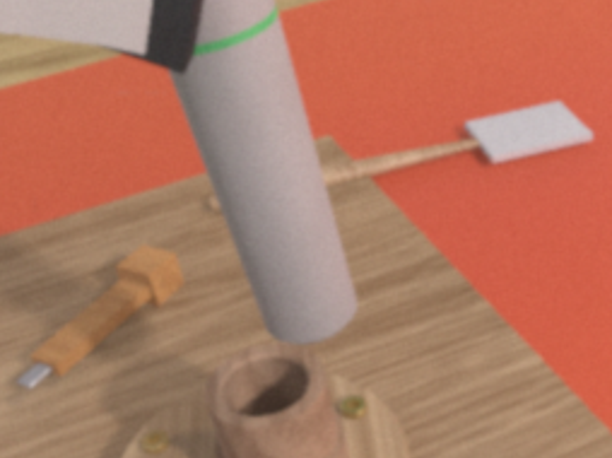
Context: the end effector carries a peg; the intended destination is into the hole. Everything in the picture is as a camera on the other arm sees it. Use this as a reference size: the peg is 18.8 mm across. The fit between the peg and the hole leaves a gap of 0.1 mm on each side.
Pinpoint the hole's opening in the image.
(264, 383)
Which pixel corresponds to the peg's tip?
(313, 320)
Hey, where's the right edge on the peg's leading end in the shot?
(348, 309)
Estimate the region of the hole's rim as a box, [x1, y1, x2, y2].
[222, 354, 307, 414]
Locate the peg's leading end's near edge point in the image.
(319, 342)
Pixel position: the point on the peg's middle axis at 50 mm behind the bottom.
(232, 72)
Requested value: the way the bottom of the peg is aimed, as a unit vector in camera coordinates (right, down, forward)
[0.21, 0.70, 0.68]
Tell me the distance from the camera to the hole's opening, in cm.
18.1 cm
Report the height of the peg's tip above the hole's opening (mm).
18.0 mm
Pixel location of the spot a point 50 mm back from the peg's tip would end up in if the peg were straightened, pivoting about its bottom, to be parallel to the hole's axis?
(264, 69)
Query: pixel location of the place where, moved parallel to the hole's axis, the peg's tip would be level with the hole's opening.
(326, 386)
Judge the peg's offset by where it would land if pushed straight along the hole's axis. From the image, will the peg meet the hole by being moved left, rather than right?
Yes
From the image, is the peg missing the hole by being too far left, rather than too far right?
No
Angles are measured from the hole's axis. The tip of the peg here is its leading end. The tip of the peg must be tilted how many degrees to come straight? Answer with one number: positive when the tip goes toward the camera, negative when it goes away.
-3°
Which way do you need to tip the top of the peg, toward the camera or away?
toward
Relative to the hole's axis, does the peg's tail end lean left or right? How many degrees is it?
Left, 6°
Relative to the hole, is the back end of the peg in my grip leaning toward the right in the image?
No
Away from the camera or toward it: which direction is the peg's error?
Toward the camera.
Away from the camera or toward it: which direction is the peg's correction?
Away from the camera.
